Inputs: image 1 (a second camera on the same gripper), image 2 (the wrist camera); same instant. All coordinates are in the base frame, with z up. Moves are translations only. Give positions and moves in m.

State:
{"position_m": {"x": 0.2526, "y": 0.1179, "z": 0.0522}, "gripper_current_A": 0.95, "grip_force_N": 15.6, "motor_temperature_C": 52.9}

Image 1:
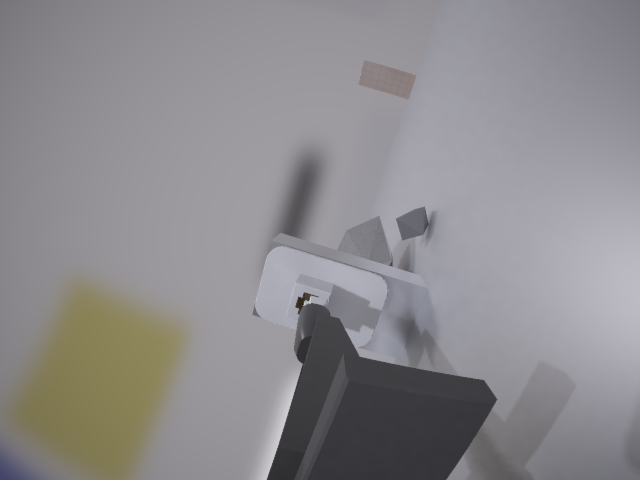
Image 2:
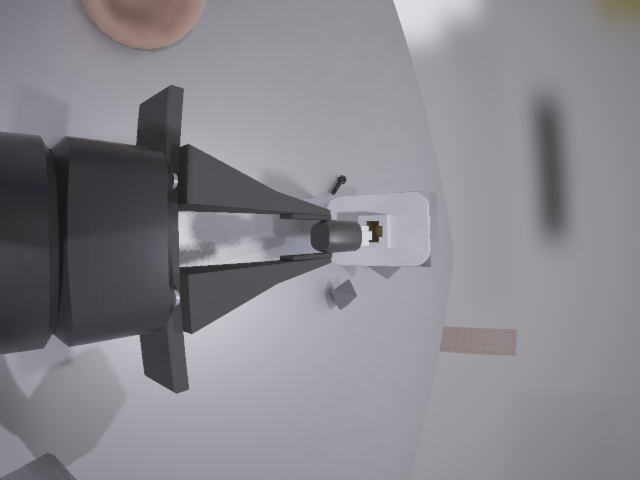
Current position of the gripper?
{"x": 0.2526, "y": 0.1179, "z": 0.0522}
